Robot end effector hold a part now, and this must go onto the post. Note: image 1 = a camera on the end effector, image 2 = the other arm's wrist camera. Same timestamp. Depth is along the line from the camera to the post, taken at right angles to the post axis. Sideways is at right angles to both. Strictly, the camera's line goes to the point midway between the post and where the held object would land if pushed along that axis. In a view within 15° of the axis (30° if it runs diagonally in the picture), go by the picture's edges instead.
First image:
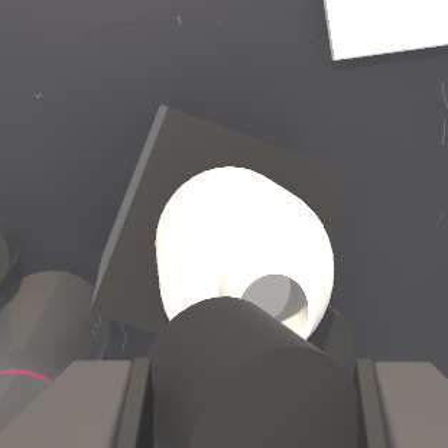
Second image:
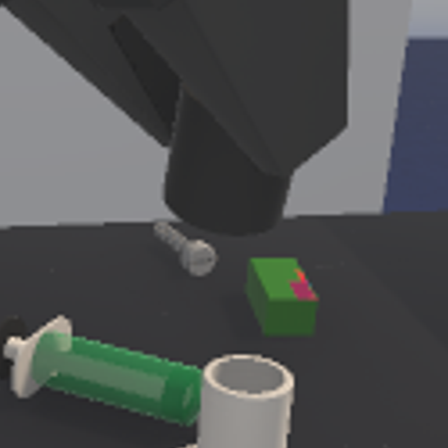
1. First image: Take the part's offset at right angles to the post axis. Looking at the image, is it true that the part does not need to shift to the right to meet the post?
No
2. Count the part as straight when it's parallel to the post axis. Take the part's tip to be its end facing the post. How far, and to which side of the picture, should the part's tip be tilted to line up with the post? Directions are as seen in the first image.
12° to the right
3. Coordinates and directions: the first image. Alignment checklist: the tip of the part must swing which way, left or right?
right
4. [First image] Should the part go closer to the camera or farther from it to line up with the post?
Farther
